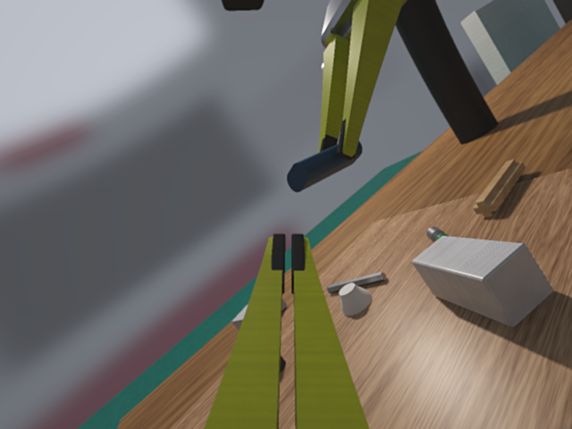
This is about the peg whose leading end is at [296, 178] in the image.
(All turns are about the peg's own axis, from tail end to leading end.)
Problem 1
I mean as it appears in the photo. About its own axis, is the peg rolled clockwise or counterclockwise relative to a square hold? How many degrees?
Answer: Counterclockwise, 14°

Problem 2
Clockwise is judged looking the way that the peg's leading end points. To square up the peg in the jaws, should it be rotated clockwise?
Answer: No
